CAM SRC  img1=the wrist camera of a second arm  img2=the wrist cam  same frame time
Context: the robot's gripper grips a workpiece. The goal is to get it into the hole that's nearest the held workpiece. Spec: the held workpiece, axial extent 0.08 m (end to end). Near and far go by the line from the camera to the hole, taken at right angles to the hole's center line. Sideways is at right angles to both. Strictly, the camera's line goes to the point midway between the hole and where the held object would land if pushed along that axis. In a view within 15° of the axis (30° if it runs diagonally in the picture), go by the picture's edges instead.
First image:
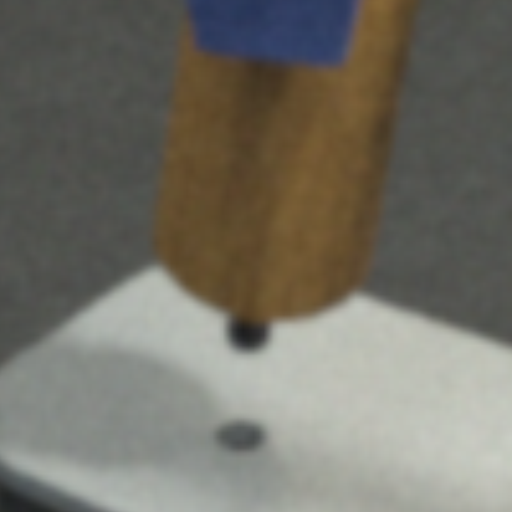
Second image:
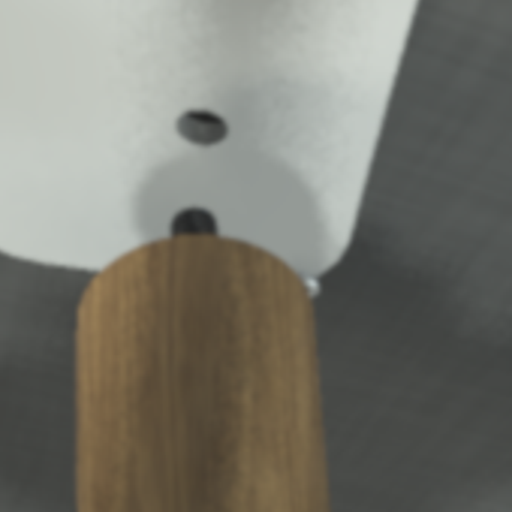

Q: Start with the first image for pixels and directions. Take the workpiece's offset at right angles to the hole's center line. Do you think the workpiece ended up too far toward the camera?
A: Yes
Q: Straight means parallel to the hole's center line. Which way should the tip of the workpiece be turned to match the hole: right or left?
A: Right
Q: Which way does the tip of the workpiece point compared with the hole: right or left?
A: Left
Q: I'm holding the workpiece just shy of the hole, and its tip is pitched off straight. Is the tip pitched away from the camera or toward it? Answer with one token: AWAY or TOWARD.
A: AWAY
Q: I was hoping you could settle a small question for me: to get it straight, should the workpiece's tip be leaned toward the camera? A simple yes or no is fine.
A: Yes
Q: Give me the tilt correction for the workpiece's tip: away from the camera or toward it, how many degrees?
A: Toward the camera, 15.0°
